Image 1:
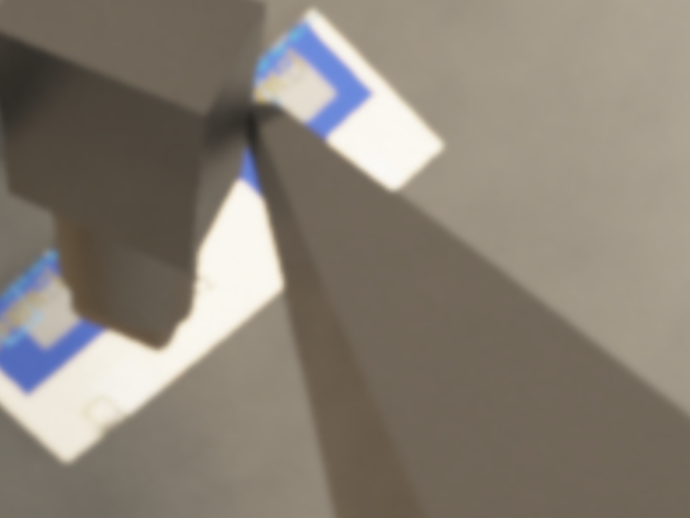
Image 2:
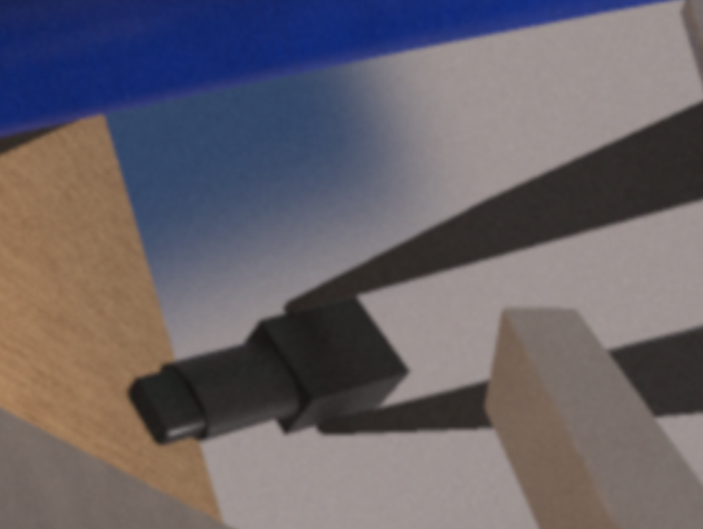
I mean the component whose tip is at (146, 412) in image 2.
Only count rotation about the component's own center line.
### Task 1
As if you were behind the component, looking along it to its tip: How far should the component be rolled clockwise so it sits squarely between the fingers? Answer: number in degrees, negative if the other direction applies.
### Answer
-26.6

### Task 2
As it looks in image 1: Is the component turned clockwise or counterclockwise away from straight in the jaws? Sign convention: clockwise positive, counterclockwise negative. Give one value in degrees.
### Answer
+26.6

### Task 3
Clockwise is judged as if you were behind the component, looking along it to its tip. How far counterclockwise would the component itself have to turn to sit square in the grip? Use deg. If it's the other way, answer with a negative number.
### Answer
+26.6
